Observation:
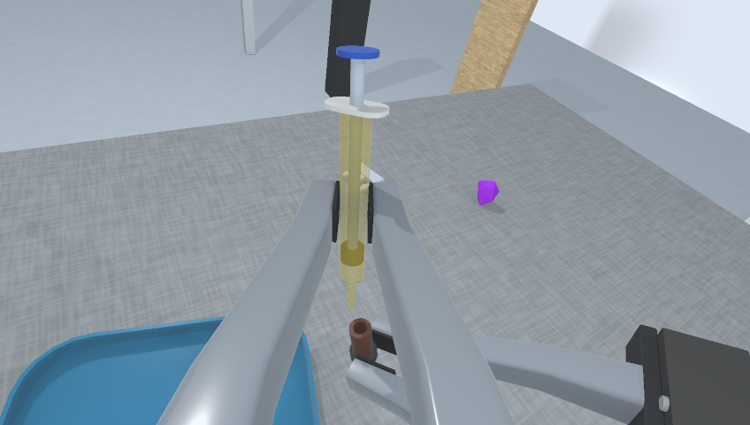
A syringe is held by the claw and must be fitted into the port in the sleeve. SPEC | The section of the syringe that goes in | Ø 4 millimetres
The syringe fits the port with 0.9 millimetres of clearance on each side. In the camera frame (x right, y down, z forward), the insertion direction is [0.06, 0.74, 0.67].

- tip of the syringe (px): [350, 307]
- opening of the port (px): [360, 327]
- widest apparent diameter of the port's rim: 14 px
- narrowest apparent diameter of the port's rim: 12 px
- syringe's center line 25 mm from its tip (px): [352, 262]
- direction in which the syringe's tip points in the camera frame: [-0.05, 0.83, 0.55]
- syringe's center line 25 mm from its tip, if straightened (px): [344, 270]
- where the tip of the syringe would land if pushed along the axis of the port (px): [351, 311]
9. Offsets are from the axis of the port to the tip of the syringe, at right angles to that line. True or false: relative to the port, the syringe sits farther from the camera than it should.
True
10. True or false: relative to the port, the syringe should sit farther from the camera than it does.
False
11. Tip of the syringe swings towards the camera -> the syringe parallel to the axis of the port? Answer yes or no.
no
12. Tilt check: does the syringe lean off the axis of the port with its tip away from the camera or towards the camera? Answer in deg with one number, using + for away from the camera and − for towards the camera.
-8
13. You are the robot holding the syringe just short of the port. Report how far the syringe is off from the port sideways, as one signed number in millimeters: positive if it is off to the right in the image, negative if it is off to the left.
-2.5 mm
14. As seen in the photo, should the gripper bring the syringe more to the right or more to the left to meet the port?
It should bring it more to the right.
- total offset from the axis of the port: 8.9 mm
